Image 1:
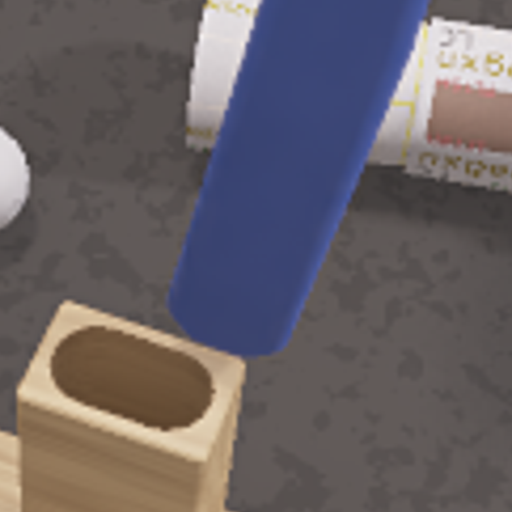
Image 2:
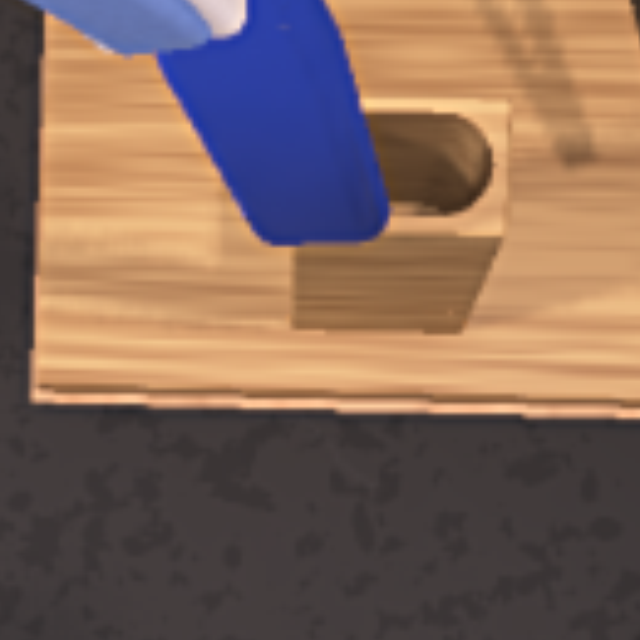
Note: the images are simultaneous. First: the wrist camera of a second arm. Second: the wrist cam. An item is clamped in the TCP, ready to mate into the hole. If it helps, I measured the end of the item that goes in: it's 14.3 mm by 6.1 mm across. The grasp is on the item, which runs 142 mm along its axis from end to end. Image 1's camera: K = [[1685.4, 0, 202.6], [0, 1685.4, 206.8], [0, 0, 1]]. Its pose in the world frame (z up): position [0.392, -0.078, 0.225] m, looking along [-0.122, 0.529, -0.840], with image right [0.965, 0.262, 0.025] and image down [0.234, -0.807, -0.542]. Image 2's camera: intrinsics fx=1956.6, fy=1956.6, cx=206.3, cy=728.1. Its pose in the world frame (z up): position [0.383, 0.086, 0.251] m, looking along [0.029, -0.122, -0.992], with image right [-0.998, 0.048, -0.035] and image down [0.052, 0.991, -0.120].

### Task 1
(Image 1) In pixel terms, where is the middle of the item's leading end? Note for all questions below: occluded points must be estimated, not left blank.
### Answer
(221, 336)
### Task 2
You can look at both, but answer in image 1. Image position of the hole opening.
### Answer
(131, 377)
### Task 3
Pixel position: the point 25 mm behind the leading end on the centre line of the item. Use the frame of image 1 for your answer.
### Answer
(269, 205)
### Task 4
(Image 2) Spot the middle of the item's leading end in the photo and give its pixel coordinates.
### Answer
(323, 224)
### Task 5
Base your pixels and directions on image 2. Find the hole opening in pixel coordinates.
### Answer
(401, 163)
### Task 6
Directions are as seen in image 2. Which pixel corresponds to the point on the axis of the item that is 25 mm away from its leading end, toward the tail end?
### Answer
(293, 152)
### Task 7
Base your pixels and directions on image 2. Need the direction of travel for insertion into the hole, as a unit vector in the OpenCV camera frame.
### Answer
[0.04, 0.01, 1.00]
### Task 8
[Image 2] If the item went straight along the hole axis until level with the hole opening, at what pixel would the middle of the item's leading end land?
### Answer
(323, 231)
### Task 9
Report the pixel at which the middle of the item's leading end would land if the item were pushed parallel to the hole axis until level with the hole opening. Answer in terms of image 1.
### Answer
(219, 350)
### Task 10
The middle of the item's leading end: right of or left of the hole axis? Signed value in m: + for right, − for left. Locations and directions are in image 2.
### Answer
-0.0070
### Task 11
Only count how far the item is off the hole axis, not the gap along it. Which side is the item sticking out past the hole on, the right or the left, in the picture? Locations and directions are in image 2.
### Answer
left
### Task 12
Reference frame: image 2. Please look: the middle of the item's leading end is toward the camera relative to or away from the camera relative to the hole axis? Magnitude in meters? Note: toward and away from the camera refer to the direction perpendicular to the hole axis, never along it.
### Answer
Toward, 0.0080 m
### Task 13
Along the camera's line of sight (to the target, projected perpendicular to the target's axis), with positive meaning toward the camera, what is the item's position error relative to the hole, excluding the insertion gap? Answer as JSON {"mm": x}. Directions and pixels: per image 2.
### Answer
{"mm": 8.0}
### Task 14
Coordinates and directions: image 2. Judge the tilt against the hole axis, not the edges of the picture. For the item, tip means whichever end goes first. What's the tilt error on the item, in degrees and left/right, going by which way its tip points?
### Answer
7° right
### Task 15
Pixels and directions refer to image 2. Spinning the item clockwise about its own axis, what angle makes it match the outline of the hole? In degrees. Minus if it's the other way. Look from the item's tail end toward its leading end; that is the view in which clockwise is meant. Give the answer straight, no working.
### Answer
+2
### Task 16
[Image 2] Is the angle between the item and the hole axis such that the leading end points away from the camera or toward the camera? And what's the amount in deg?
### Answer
Away, 1 deg
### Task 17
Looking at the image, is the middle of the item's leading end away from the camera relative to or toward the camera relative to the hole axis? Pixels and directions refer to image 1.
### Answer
Away
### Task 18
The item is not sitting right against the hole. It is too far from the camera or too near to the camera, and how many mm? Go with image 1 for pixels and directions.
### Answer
Too far from the camera, by 4.7 mm.
